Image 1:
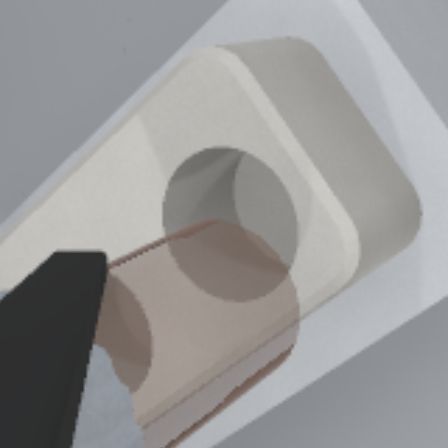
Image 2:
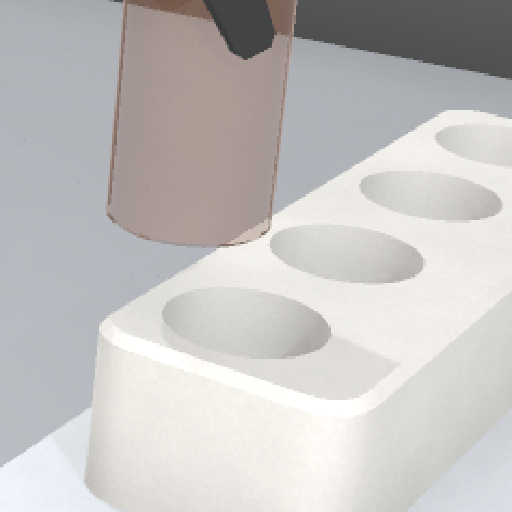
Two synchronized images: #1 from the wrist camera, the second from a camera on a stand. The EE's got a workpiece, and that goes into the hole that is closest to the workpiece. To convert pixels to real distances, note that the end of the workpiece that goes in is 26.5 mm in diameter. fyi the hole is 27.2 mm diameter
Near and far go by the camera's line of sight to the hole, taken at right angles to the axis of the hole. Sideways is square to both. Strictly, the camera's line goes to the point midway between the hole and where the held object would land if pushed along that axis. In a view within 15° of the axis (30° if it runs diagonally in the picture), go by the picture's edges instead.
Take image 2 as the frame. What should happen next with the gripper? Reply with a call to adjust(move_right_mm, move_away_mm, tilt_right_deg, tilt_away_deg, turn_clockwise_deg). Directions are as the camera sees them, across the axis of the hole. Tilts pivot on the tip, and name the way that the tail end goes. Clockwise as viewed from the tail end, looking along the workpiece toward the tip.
adjust(11.2, -3.2, 1, -3, 0)
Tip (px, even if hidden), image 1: (228, 299)
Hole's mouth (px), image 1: (228, 225)
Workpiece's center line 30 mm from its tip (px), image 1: (111, 371)
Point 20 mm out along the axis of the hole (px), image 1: (161, 252)
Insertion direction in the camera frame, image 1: [0.48, -0.25, 0.84]
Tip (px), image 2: (187, 222)
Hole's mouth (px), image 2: (246, 321)
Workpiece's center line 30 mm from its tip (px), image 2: (205, 42)
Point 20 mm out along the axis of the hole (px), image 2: (261, 207)
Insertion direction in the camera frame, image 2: [-0.05, 0.93, 0.38]
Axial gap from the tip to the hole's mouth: 14.6 mm
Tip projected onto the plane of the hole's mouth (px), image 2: (178, 304)
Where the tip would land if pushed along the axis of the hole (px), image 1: (272, 276)
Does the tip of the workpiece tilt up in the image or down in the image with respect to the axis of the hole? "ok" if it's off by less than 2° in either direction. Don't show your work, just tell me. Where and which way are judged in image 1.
Up
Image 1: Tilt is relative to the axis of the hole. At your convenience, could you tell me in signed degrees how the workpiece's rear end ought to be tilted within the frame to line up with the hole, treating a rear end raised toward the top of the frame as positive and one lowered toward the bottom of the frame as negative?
+2°
